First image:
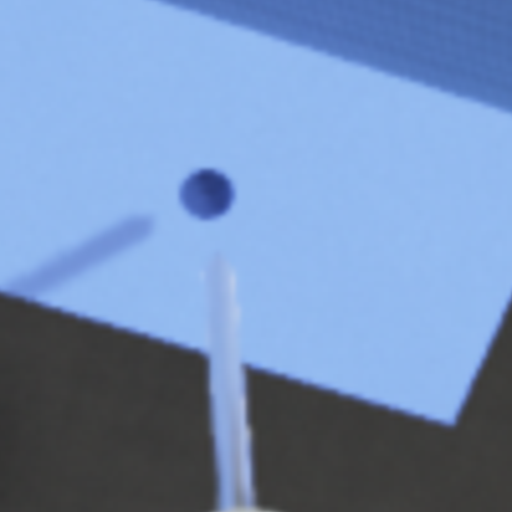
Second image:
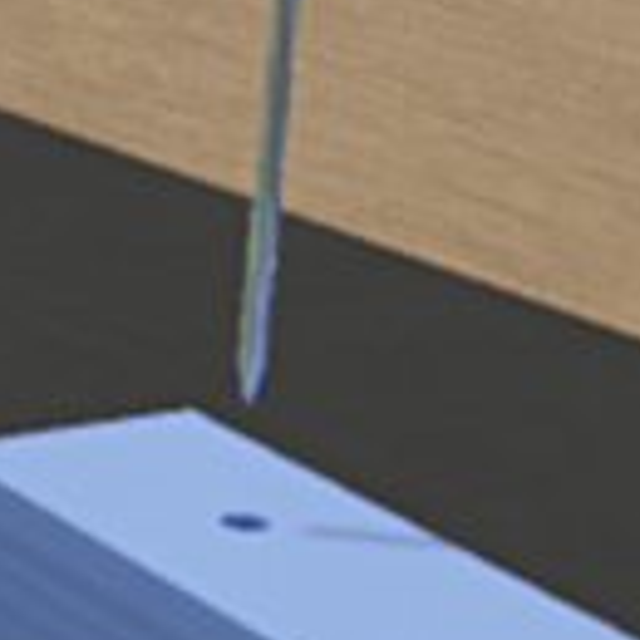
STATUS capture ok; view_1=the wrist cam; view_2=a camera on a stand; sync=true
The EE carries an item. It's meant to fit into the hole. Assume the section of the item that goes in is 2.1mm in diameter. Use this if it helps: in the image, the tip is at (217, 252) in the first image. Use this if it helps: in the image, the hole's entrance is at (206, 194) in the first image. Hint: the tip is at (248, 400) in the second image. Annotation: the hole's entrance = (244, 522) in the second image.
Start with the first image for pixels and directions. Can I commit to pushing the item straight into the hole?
Yes. It's lined up and straight, so guide it straight in.
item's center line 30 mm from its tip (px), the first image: (233, 477)
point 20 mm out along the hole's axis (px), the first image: (216, 326)
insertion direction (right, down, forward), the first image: [-0.02, -0.55, 0.84]
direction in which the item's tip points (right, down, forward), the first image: [-0.02, -0.55, 0.84]
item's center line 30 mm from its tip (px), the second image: (283, 28)
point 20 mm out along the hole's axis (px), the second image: (267, 283)
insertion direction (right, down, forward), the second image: [-0.07, 0.95, 0.32]
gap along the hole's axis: 10 mm
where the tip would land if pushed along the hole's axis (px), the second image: (236, 523)
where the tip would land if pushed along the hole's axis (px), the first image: (212, 187)
